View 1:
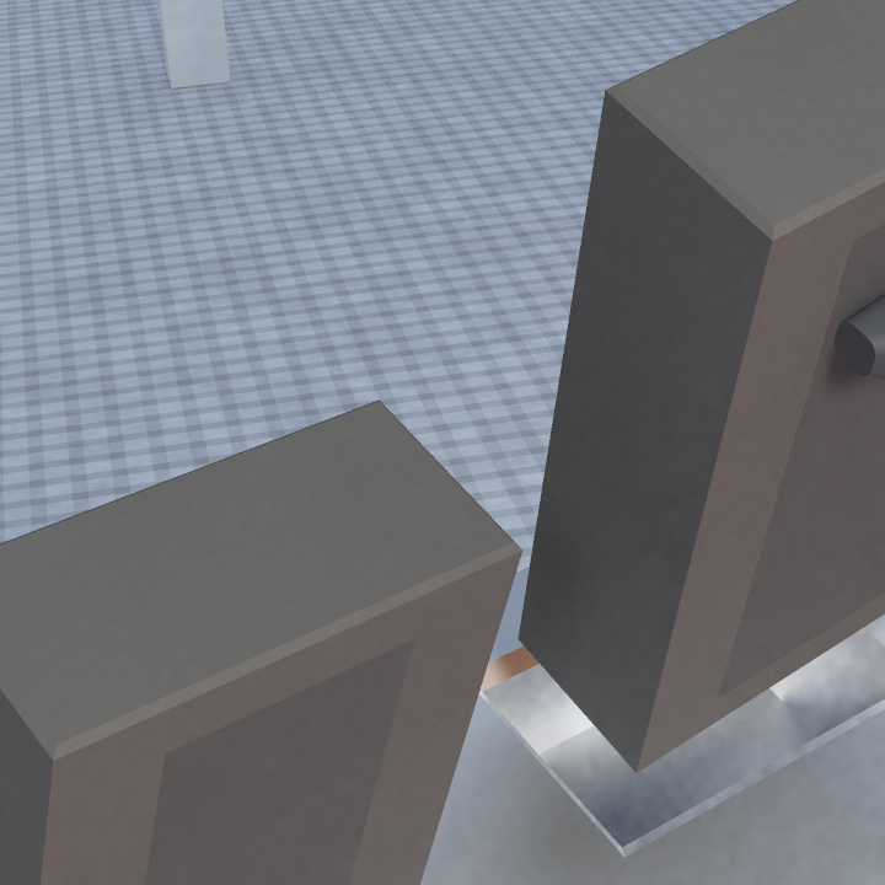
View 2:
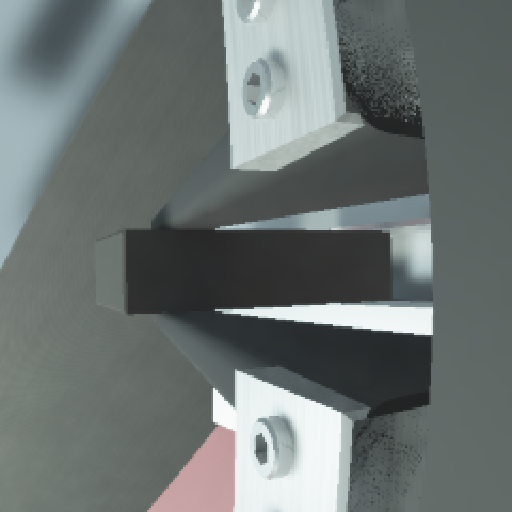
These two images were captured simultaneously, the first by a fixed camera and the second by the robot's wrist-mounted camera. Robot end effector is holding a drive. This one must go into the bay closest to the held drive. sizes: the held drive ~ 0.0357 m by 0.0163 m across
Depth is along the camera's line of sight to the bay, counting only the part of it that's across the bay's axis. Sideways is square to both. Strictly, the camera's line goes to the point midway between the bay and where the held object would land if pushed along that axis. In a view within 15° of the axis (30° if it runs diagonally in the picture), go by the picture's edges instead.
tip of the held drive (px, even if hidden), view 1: [730, 612]
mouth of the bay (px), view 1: [711, 674]
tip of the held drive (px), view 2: [350, 266]
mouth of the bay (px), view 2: [382, 264]
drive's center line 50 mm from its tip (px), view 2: [170, 270]
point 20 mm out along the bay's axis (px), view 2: [331, 263]
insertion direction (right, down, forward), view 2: [0.91, 0.02, 0.41]
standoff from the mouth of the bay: 1.1 cm
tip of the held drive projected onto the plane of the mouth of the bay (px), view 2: [376, 267]
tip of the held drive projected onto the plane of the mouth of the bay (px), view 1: [699, 688]

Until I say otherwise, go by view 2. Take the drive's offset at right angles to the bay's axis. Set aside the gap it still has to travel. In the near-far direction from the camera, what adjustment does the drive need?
Move it nearer the camera.

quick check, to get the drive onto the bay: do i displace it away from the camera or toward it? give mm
toward the camera, 2 mm

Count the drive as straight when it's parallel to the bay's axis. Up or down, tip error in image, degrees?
Up 2°

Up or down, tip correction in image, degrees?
Down 2°

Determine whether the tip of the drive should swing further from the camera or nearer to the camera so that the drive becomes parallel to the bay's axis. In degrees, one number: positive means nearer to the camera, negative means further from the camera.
-10

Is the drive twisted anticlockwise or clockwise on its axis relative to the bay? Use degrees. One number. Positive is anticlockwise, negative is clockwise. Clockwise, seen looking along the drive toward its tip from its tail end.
0
